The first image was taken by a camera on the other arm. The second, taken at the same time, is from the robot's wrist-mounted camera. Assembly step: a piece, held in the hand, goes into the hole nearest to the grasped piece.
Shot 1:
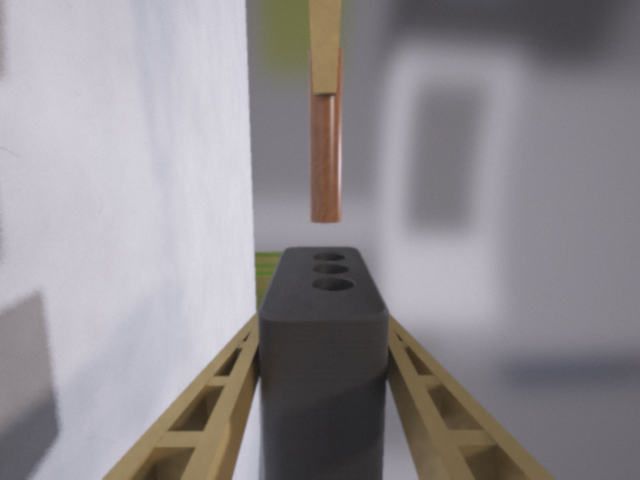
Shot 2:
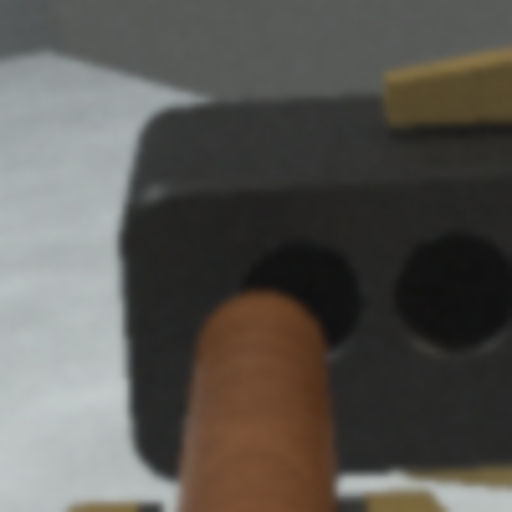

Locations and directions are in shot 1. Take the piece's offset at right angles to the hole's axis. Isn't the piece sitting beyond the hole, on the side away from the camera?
Yes
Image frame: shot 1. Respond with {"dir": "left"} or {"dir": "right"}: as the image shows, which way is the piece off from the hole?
{"dir": "left"}
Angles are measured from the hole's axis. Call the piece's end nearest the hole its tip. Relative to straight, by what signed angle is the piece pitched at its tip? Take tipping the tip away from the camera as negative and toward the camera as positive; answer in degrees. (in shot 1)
+2°
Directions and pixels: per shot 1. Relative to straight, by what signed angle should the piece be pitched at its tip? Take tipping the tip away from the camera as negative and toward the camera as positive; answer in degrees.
-2°
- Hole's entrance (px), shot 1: (329, 256)
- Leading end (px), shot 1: (325, 221)
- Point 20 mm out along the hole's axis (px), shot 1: (329, 199)
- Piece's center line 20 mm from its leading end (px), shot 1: (325, 163)
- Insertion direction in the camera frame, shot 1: [0.00, 0.98, 0.20]
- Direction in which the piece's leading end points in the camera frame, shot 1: [0.00, 0.99, 0.17]
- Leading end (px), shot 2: (261, 355)
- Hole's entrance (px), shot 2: (301, 303)
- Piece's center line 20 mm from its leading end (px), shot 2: (259, 432)
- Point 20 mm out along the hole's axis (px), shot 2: (313, 367)
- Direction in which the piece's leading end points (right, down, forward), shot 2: [0.01, -0.19, 0.98]
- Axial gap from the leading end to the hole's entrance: 0.0118 m
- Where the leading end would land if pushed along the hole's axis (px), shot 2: (257, 318)
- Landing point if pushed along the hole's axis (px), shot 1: (325, 253)
